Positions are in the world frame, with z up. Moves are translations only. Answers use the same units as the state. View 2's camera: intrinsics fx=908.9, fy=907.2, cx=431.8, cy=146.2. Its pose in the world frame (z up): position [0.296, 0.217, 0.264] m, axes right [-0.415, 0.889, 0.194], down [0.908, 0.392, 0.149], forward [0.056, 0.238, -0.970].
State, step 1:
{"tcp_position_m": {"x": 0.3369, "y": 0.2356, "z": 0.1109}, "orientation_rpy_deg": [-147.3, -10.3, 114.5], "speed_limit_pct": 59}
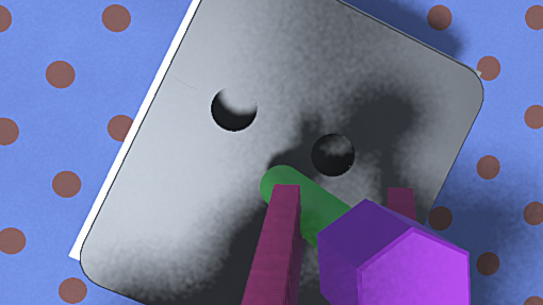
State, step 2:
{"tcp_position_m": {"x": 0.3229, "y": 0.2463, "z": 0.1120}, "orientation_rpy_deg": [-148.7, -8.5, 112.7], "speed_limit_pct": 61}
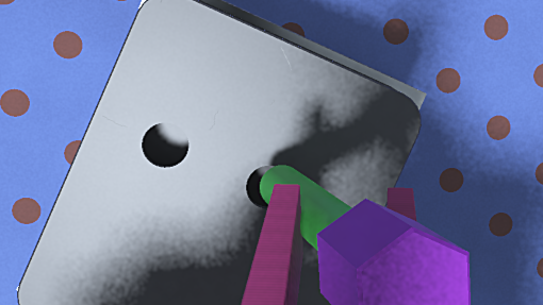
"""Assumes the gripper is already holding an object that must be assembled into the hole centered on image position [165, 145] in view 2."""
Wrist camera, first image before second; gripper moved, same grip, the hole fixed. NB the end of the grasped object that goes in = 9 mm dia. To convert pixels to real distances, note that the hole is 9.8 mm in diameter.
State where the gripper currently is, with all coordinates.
{"x": 0.3229, "y": 0.2463, "z": 0.1120}

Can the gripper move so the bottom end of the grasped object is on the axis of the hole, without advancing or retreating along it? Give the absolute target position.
{"x": 0.3262, "y": 0.2214, "z": 0.1120}
